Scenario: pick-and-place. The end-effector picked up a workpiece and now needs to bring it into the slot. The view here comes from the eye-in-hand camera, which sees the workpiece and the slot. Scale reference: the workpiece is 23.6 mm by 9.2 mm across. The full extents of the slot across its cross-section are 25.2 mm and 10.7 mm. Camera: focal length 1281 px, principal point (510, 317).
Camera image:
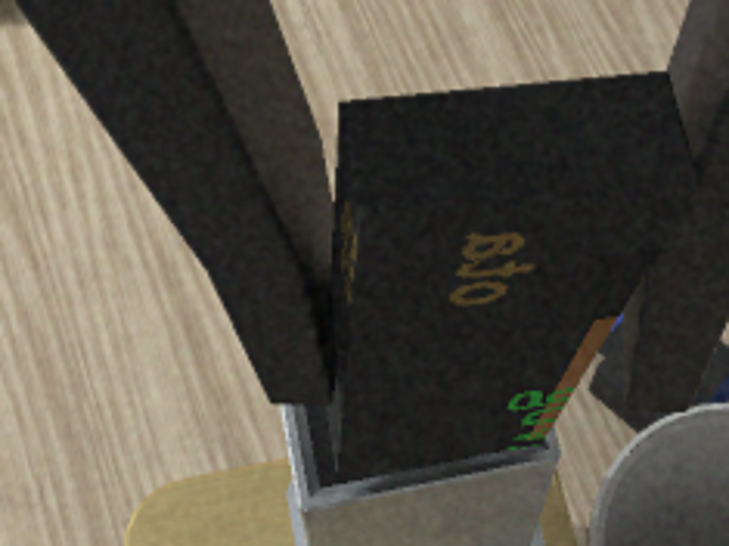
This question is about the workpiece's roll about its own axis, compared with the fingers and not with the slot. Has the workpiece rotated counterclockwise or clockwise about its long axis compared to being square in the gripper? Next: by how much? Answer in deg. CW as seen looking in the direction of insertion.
Counterclockwise, 12°
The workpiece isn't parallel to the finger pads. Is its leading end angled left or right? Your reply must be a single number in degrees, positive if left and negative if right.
8
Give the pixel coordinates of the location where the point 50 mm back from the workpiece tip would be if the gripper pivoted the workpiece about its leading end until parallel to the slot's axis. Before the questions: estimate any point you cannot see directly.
(447, 199)
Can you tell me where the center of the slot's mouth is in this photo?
(419, 419)
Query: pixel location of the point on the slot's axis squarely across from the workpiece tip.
(419, 416)
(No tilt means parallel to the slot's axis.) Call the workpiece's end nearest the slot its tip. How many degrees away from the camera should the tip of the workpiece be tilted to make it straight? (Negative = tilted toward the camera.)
-3°
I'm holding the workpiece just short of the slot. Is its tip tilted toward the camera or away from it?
Away from the camera.
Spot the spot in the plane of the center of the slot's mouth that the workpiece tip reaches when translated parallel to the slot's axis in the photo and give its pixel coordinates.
(433, 426)
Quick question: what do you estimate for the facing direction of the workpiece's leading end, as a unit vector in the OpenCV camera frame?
[-0.15, 0.37, 0.92]
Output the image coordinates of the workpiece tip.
(433, 423)
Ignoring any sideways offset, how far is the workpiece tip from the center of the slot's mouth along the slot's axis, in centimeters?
0.1 cm
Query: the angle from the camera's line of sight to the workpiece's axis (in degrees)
18°
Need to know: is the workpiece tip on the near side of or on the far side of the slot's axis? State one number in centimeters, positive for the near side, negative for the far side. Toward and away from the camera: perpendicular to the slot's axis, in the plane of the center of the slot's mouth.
0.1
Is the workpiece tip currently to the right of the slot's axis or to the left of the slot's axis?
Right
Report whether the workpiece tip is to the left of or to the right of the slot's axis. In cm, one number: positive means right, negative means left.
0.2
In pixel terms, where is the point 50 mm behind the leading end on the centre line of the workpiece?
(491, 236)
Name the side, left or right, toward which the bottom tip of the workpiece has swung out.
left
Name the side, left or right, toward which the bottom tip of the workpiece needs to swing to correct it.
right
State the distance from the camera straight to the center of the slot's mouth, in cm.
14.9 cm
